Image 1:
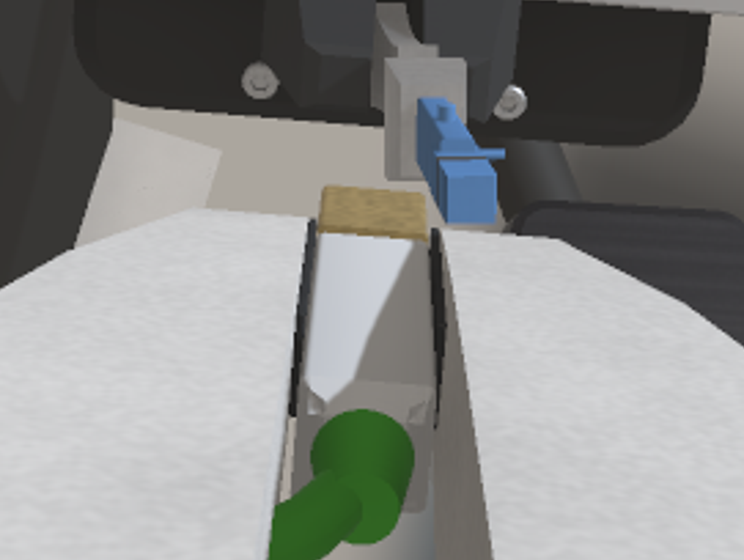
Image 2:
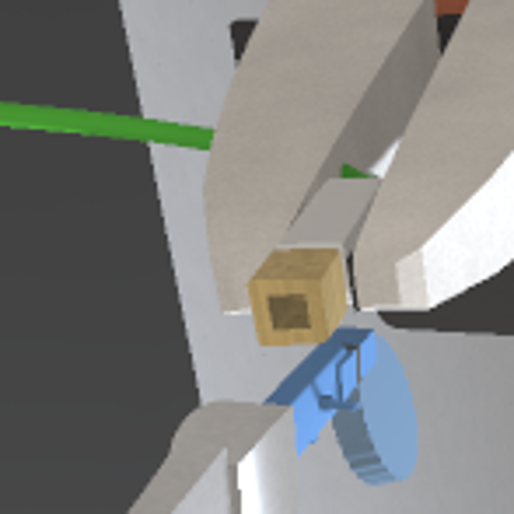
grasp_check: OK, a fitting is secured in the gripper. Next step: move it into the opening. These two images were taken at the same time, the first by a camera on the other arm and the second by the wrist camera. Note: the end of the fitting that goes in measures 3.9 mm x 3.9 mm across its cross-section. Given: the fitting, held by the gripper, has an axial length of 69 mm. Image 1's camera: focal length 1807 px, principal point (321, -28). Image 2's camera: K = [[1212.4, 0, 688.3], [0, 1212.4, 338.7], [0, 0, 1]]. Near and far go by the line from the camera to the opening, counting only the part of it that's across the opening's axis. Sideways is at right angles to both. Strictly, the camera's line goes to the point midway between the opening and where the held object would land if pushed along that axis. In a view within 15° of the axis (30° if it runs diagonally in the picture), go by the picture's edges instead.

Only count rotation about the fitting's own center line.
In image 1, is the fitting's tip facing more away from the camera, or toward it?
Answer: Toward
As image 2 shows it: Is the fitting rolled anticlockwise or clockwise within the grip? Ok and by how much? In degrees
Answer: Clockwise, 4°
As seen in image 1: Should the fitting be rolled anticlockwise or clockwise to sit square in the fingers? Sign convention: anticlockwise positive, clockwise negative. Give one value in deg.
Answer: -4
